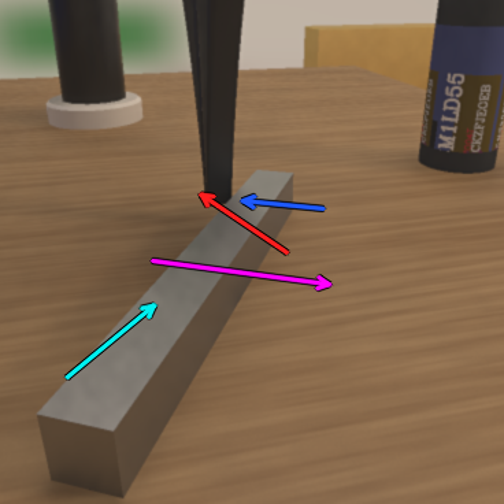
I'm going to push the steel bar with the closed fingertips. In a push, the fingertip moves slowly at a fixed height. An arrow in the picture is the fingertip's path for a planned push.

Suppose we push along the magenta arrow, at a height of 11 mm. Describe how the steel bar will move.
It slides, and turns clockwise by about 30° (seen from above).
